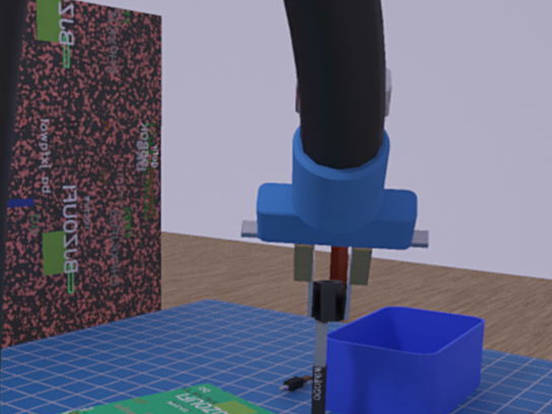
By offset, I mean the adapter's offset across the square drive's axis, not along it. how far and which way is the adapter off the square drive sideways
5.3 mm right
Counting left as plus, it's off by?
-5.3 mm
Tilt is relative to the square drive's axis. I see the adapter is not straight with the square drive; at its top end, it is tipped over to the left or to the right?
It is tipped to the left.
